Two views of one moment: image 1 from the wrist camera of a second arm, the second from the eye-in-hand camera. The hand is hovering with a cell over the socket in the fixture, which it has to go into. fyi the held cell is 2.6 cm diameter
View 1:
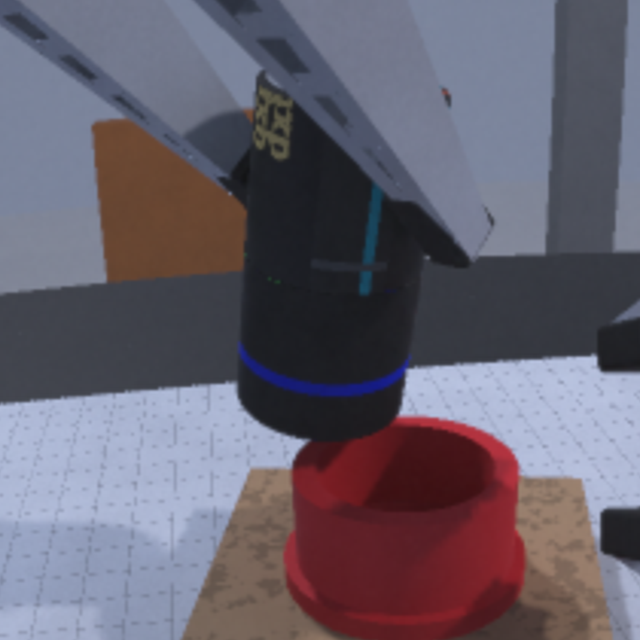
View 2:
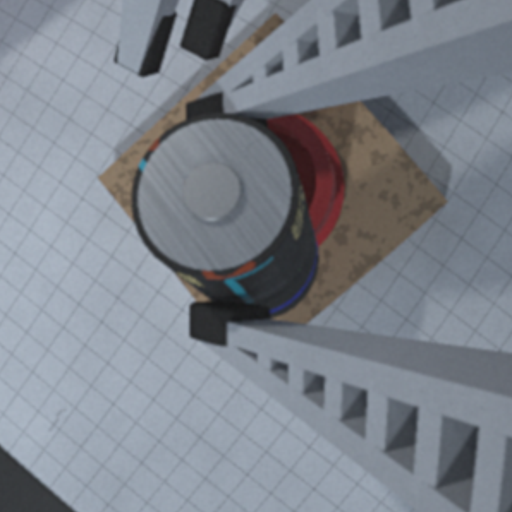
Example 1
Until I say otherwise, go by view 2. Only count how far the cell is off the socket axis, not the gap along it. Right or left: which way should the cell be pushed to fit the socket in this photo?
It should be pushed to the left.
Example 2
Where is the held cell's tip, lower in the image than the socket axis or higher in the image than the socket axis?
Lower
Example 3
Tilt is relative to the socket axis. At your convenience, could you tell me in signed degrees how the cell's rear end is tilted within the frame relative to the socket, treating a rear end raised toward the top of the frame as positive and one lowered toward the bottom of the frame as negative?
+11°
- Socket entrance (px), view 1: (405, 465)
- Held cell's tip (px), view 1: (319, 394)
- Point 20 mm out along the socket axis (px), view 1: (405, 340)
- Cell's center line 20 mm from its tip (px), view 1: (331, 280)
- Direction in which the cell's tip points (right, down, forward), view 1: [-0.13, 0.80, 0.59]
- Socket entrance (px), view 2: (255, 180)
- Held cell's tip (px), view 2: (258, 259)
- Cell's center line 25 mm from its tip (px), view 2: (239, 231)
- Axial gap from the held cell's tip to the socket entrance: 6.7 mm
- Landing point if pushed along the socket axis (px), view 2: (262, 259)
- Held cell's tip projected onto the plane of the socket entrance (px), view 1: (320, 432)
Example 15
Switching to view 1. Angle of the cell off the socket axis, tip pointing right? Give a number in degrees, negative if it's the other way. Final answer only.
-7
